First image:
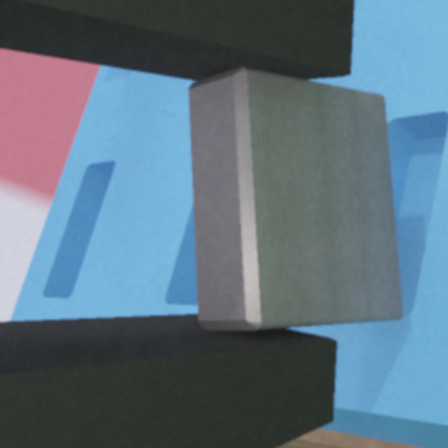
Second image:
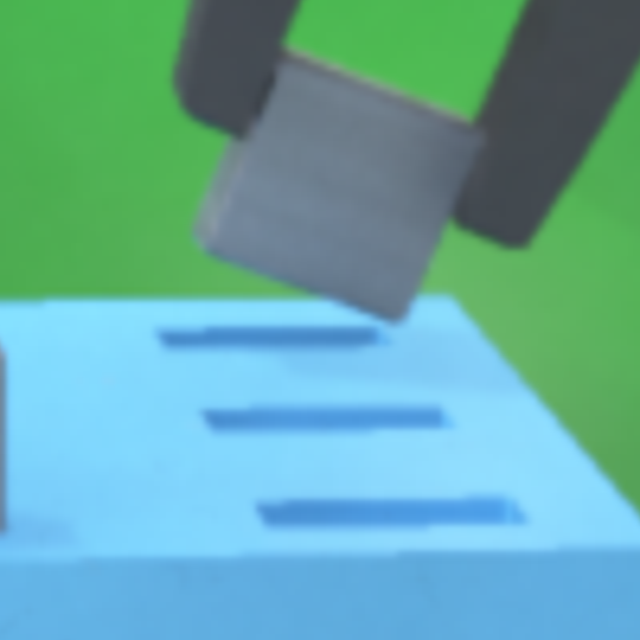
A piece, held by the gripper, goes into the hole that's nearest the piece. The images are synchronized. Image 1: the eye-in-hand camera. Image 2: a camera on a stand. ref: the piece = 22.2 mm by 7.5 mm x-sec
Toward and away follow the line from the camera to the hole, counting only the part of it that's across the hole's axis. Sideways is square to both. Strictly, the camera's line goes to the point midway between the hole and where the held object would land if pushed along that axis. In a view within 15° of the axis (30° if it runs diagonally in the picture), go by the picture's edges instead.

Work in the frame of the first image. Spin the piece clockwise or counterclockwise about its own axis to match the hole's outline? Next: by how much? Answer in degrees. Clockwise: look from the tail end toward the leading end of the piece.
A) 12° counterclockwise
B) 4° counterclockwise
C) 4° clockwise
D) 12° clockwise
C

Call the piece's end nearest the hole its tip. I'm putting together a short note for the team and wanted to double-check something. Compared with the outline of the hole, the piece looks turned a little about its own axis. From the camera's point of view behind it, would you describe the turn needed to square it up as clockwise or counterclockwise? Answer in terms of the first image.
Clockwise

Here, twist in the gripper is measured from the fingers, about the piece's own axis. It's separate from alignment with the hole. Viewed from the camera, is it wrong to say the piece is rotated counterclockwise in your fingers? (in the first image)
No

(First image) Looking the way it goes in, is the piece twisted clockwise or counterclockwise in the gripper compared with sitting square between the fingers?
It's twisted counterclockwise in the gripper.

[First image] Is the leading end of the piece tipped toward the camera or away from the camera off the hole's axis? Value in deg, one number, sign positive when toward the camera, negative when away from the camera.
-11

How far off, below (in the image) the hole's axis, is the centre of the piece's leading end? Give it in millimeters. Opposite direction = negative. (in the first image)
1.5

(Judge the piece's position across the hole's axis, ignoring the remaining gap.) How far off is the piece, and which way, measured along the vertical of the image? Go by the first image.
1.5 mm toward the bottom

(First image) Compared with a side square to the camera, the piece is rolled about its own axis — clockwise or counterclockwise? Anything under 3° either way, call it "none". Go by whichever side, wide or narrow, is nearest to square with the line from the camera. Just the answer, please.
counterclockwise

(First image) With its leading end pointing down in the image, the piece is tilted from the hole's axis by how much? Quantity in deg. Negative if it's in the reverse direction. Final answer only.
-18

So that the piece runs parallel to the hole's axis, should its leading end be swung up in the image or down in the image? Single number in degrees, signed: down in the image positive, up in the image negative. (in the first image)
18

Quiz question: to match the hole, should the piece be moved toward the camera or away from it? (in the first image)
Away from it
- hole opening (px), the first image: (398, 210)
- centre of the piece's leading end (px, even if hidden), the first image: (368, 208)
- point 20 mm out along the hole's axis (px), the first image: (274, 125)
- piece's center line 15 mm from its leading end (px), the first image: (264, 201)
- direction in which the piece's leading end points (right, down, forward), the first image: [0.77, 0.09, 0.64]
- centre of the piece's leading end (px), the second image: (295, 283)
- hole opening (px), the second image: (273, 337)
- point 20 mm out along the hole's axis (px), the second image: (280, 136)
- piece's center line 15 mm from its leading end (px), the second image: (354, 142)
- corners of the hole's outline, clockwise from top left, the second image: (153, 328), (379, 326), (395, 346), (165, 349)
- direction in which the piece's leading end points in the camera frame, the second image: [-0.39, 0.88, 0.27]
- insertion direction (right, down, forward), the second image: [-0.03, 0.93, 0.36]
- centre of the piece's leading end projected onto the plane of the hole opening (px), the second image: (293, 336)
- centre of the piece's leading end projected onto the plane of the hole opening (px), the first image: (398, 228)
